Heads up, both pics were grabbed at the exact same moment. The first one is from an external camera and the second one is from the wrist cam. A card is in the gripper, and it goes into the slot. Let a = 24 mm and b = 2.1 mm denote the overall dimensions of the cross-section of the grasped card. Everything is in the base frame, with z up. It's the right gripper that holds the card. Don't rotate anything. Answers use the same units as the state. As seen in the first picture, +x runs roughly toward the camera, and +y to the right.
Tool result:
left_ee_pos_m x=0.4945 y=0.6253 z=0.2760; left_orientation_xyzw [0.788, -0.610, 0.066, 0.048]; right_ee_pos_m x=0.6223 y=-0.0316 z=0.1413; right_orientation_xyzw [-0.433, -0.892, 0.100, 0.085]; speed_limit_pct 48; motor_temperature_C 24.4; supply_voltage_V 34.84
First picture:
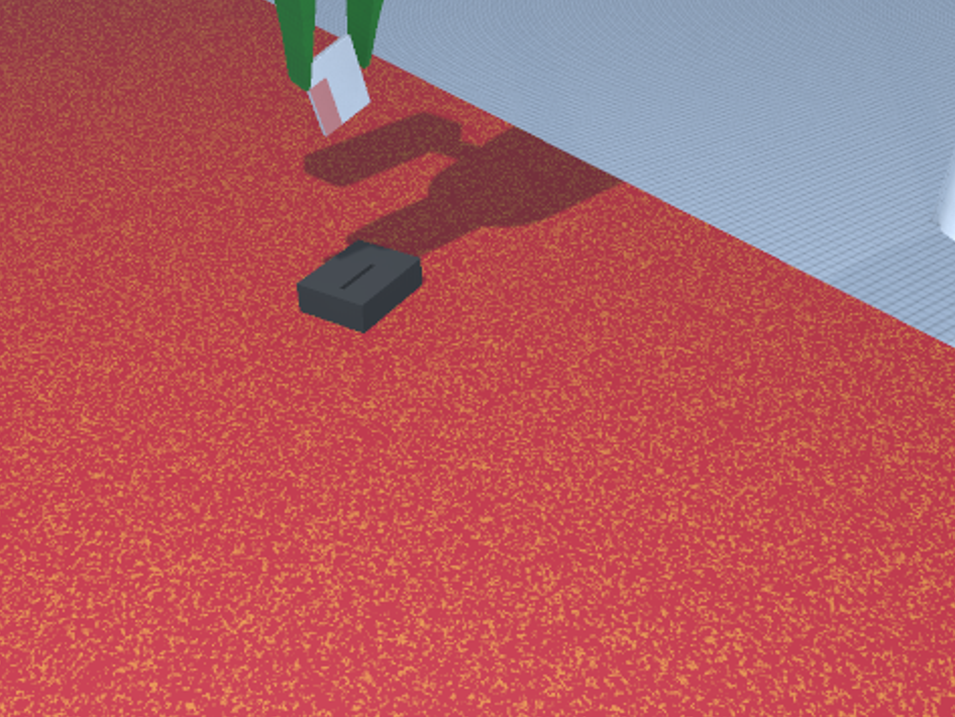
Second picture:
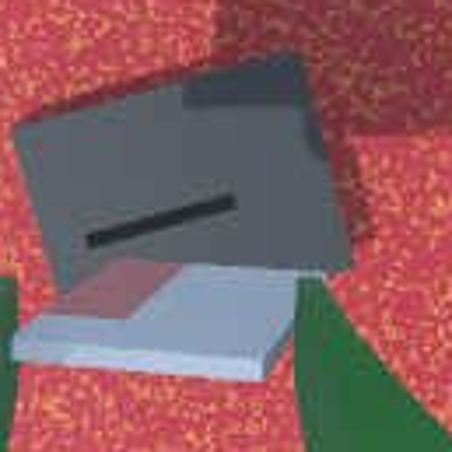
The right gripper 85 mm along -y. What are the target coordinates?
x=0.6223 y=-0.1166 z=0.1413
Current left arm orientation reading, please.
[0.788, -0.610, 0.066, 0.048]
